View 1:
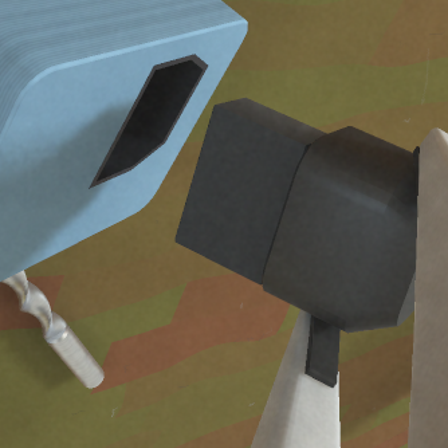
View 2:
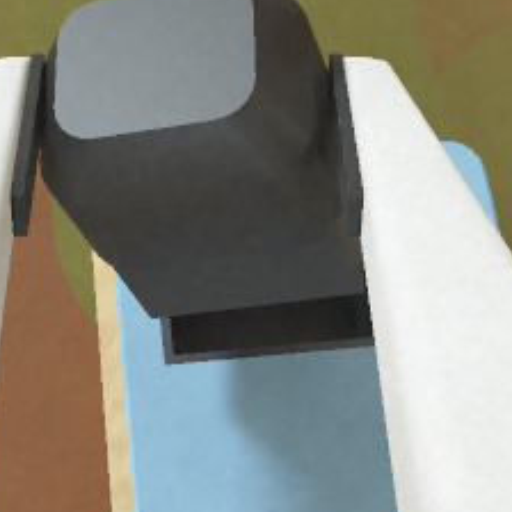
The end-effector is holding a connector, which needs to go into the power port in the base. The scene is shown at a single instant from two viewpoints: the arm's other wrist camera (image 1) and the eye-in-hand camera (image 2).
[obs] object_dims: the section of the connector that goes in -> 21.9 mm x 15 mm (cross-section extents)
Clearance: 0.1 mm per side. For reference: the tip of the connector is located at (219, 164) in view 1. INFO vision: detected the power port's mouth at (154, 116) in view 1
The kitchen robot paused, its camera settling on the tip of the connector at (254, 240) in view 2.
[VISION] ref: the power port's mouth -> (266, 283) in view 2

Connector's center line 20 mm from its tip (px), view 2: (202, 145)
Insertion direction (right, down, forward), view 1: [-0.77, -0.61, 0.18]
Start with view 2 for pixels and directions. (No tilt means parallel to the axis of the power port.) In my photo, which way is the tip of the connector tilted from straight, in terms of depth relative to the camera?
Away from the camera
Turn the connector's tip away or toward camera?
toward
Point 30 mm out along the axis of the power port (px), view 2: (280, 139)
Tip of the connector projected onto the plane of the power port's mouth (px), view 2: (250, 300)
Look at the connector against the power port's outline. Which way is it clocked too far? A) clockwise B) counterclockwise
A
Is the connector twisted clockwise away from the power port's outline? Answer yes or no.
Yes
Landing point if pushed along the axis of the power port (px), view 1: (153, 108)
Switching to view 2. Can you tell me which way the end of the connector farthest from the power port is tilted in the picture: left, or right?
Left
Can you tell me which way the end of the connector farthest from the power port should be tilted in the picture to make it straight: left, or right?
Right
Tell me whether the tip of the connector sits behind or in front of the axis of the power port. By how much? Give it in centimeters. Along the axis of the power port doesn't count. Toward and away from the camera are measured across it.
In front, 0.22 cm
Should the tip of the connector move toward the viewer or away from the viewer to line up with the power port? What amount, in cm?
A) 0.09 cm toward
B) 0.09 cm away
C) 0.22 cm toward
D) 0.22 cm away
D
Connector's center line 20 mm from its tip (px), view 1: (334, 218)
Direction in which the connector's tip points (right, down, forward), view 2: [0.28, 0.50, 0.82]
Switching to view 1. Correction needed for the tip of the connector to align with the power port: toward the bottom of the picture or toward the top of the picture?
Down
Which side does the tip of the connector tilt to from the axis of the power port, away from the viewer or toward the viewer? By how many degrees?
Away, 8.7°
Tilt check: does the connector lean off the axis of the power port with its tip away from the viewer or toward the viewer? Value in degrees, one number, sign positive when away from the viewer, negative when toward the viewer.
+8.7
